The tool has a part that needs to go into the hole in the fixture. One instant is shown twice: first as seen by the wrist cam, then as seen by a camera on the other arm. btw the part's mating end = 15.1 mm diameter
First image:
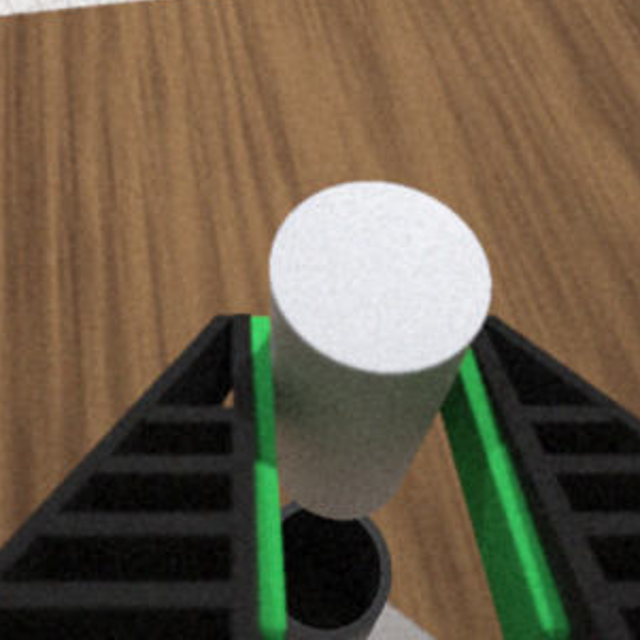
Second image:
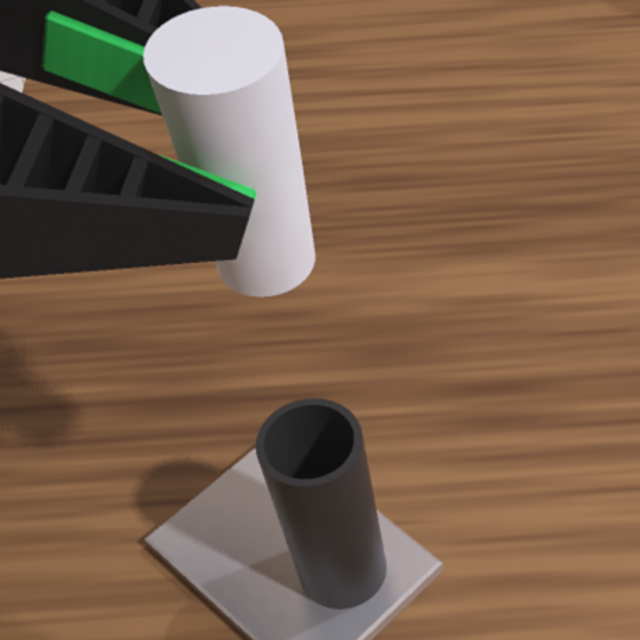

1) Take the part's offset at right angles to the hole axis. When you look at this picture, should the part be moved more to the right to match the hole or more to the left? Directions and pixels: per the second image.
left

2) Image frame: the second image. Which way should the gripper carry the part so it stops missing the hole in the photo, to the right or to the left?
It should carry it to the left.

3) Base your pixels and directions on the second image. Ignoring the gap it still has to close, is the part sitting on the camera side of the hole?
No

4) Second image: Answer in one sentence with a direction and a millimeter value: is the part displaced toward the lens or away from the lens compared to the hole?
It is displaced 1.6 mm away from the lens.

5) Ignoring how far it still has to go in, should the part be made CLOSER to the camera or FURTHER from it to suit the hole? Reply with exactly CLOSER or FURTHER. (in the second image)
CLOSER
